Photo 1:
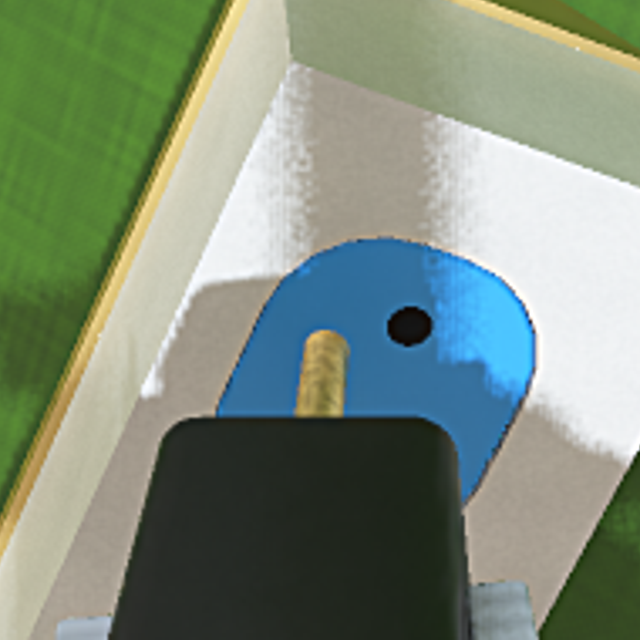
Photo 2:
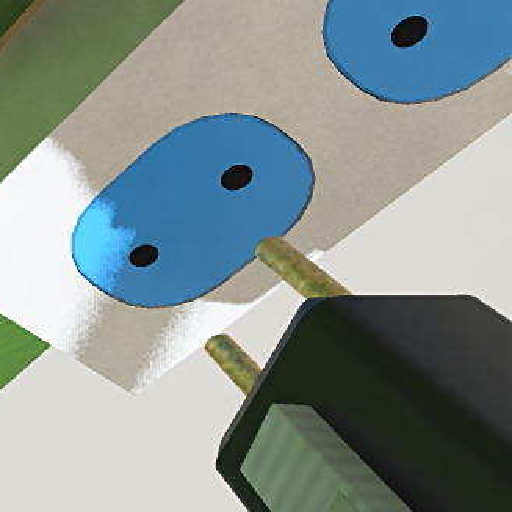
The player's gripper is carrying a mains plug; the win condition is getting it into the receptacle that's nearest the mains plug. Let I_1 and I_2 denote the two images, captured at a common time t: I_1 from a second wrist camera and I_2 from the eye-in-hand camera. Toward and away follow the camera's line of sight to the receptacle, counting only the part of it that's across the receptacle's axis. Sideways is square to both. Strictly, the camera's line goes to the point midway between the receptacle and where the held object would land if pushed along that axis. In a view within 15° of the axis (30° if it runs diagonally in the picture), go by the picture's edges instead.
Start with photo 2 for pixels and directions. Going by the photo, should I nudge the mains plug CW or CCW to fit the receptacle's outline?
Nudge it 29° CW.
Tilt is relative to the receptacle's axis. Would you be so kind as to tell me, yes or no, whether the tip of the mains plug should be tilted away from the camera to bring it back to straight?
Yes
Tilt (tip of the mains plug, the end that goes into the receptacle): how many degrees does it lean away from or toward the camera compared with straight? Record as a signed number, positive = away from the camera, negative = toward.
-7°
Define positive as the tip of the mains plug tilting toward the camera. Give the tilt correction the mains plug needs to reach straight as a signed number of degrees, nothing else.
-7
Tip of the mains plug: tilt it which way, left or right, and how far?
5° to the right
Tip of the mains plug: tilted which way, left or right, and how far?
5° to the left
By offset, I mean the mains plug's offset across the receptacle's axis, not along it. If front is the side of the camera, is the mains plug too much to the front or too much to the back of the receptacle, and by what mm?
Too much to the back, 7.0 mm.
